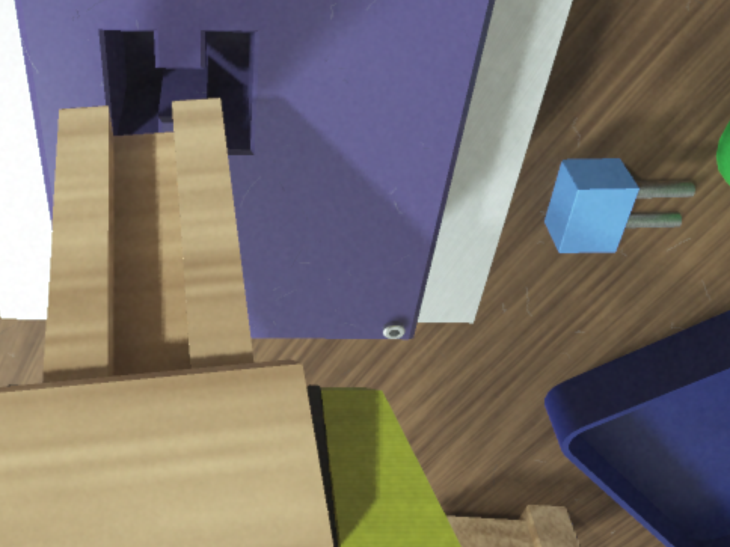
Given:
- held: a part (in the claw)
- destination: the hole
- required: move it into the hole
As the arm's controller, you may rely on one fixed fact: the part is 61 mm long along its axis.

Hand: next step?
Tilt the part's rear end 8° left and 12° closer to the camera, pivoting on its tip. Shift the part 4.6 mm right and 2.5 mm closer to the camera. Then slide it straight in.
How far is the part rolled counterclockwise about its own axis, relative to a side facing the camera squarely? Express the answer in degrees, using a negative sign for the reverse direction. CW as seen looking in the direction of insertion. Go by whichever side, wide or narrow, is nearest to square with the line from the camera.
3
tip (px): (145, 149)
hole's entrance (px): (180, 95)
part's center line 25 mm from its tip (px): (151, 295)
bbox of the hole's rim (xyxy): [104, 32, 255, 152]
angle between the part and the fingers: 14°
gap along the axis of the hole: 11.9 mm
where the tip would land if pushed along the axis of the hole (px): (152, 104)
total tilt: 14°
